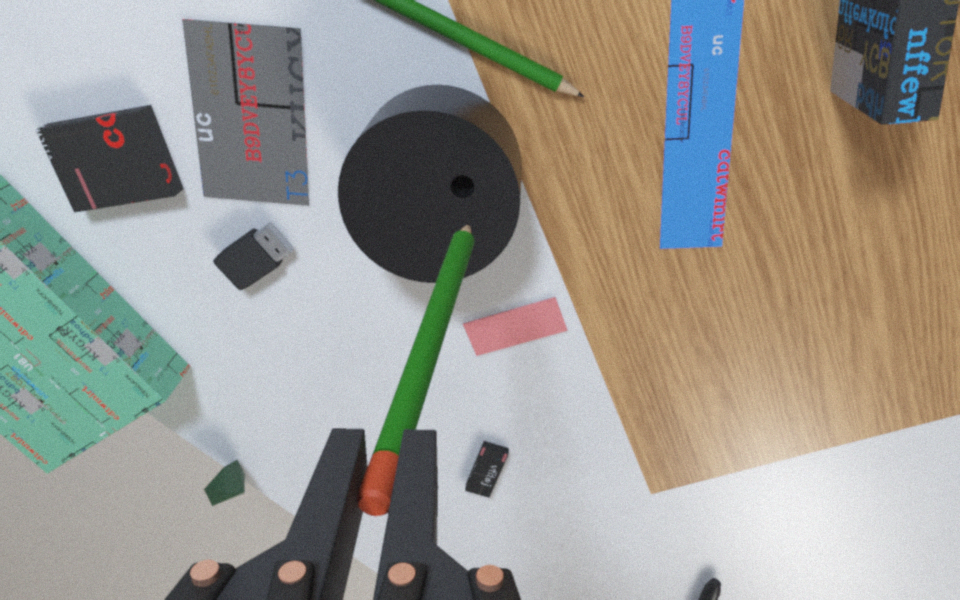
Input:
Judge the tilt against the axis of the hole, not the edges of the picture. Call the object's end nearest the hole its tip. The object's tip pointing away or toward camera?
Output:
toward
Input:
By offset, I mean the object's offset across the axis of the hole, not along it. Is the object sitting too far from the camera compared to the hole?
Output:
No
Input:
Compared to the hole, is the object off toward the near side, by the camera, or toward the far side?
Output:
Toward the near side, 2 mm.
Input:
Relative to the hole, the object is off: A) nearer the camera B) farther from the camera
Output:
A
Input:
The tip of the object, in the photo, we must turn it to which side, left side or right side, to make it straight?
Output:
left
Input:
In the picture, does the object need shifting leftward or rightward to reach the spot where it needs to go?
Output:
It needs shifting leftward.
